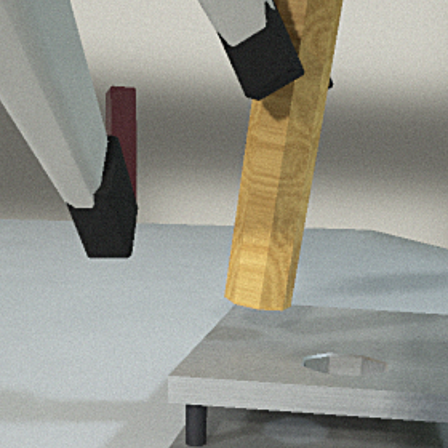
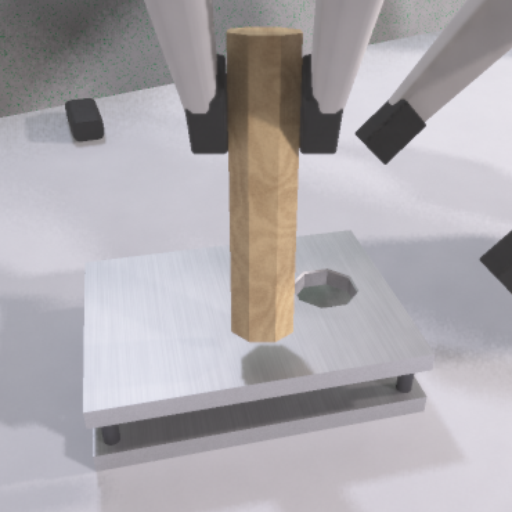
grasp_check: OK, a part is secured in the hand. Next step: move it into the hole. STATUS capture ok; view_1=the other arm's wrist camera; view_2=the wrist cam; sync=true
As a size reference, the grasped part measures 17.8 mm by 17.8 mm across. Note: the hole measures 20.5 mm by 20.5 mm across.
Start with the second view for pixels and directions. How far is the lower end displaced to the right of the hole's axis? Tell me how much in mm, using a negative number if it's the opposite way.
-19.4
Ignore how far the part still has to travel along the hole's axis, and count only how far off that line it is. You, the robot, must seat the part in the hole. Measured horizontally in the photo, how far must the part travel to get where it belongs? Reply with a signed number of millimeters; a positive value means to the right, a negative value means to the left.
+19.4 mm
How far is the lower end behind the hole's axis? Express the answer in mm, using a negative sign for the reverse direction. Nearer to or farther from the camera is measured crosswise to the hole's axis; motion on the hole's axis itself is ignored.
-33.3
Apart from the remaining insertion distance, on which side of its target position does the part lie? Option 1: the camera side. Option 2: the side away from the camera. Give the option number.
1
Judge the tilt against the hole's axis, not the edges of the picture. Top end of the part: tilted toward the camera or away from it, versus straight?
Away
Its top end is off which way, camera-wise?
Away from the camera.
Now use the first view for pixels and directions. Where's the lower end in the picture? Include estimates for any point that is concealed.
[257, 301]
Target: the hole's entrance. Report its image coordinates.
[344, 364]
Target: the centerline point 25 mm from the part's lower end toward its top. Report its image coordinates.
[271, 214]
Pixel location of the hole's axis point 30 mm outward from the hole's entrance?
[353, 244]
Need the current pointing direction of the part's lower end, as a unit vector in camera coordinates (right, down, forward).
[-0.17, 0.93, 0.31]
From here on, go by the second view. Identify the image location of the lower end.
[262, 325]
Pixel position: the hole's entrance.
[324, 287]
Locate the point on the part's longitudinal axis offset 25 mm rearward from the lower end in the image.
[262, 248]
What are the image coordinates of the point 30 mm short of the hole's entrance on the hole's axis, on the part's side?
[329, 211]
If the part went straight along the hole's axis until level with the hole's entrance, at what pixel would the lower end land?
[262, 349]
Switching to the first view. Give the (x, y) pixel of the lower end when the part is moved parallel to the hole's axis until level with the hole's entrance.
[256, 334]
